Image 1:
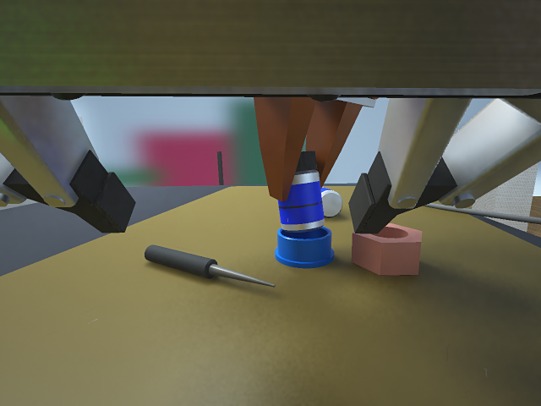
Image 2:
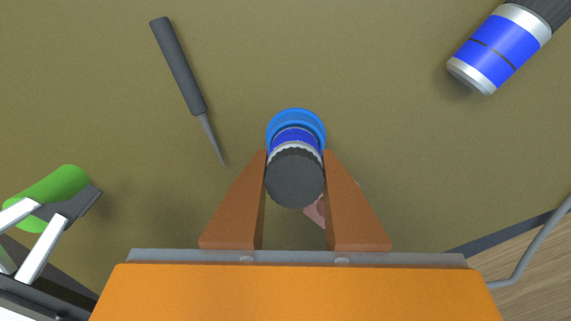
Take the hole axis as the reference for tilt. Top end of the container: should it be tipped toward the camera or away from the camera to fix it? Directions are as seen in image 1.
toward
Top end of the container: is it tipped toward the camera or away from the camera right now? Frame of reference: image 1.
away
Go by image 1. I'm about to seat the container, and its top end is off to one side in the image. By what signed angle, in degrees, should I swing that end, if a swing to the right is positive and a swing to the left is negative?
7°
